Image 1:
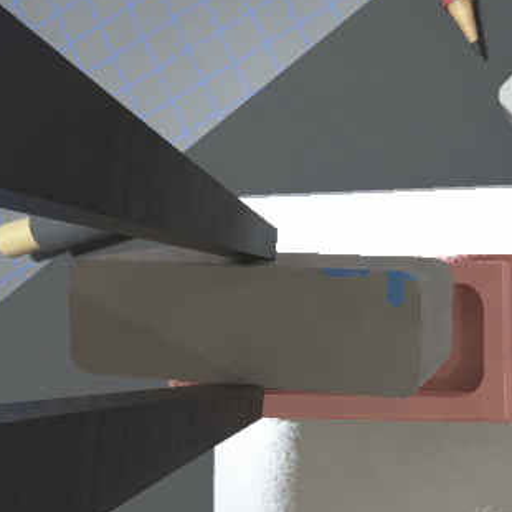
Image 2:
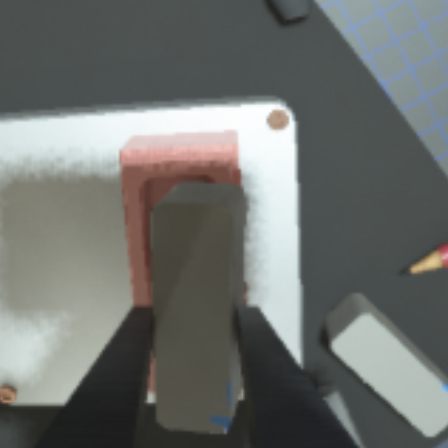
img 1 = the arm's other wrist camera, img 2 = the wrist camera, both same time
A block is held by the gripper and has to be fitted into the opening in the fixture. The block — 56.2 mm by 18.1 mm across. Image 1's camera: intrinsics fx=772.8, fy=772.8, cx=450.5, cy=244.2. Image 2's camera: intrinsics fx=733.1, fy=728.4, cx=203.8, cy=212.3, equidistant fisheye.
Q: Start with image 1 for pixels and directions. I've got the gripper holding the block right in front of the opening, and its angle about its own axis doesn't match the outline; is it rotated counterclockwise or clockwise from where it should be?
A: It's rotated 4° clockwise from where it should be.
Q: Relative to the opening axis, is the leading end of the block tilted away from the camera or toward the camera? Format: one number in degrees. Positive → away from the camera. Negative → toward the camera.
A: -1
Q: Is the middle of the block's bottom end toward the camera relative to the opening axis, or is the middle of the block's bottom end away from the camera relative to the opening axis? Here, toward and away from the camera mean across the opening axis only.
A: Away
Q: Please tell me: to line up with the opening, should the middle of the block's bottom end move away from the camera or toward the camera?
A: Toward
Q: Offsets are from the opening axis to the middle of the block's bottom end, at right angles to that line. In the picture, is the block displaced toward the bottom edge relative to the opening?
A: No
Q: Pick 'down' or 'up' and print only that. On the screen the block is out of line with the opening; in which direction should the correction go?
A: down
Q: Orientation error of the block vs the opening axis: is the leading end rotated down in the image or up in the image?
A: Up
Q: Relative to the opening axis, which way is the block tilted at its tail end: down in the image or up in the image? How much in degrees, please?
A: Down, 9°
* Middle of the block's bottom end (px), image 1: [293, 304]
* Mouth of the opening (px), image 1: [328, 339]
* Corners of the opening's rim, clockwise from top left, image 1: [186, 286], [483, 282], [484, 397], [184, 393]
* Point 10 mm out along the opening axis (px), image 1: [308, 341]
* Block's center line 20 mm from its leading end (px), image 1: [238, 324]
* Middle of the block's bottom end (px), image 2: [208, 292]
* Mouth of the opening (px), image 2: [185, 283]
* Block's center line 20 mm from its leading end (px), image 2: [192, 323]
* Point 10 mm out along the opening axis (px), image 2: [183, 296]
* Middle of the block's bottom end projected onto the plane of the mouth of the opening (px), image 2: [209, 275]
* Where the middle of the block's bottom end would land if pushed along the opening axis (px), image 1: [320, 304]
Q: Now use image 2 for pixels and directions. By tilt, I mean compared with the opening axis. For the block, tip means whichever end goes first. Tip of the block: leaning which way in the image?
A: Right
